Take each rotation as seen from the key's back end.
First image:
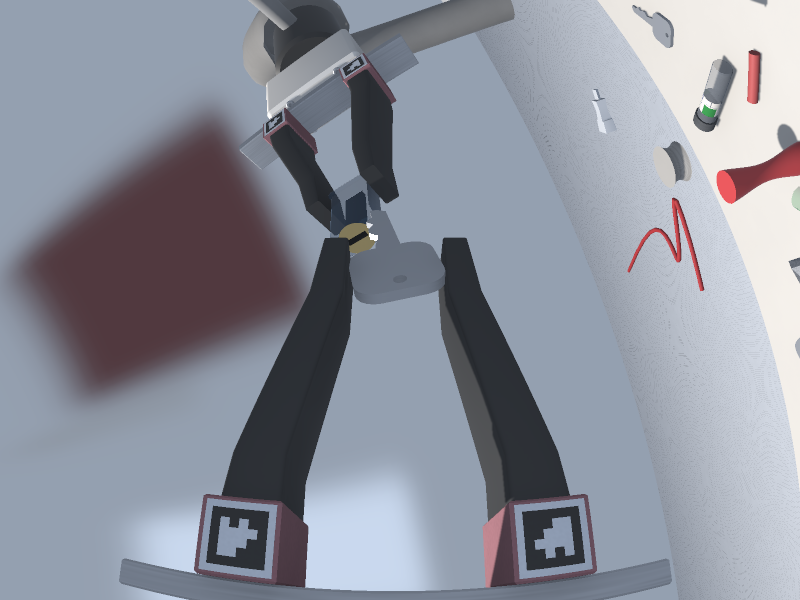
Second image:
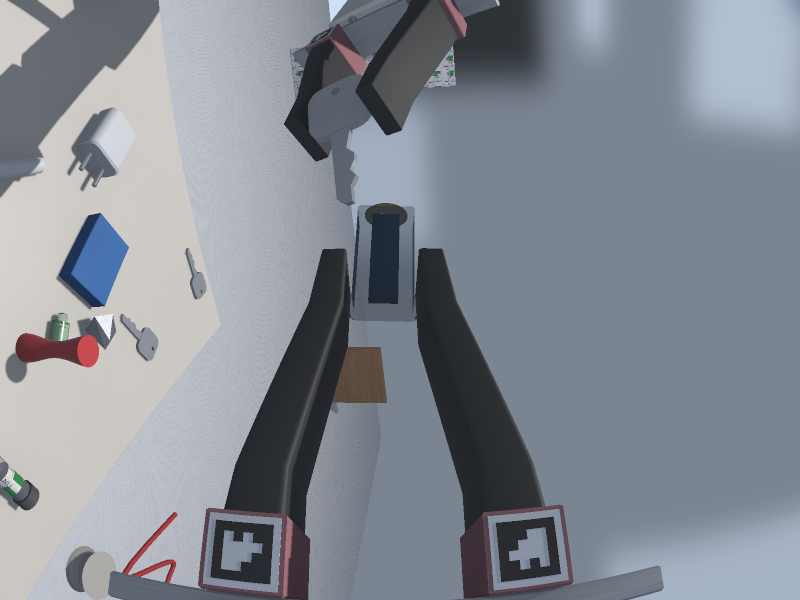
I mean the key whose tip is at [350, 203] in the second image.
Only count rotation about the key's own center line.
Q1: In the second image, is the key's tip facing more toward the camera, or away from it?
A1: Toward
